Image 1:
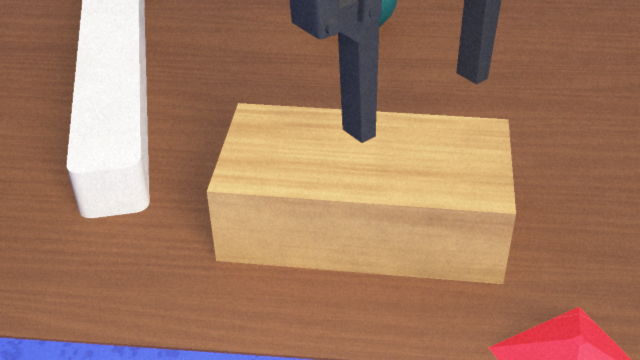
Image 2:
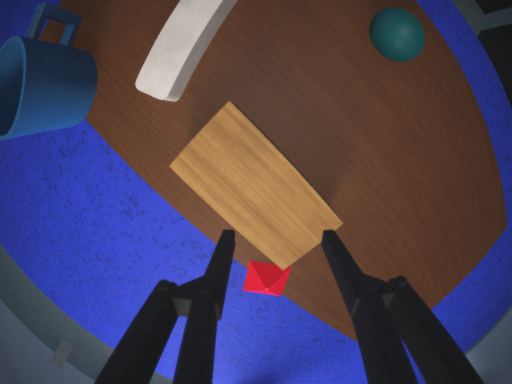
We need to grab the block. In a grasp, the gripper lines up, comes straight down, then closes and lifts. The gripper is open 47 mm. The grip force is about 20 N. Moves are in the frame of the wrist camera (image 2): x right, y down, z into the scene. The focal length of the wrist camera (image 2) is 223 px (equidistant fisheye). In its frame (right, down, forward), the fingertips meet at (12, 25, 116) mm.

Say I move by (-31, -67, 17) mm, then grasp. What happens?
It slips out as the fingers close.

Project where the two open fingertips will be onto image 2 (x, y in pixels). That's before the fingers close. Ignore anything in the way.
(190, 125) and (264, 123)

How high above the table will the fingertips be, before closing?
22 mm
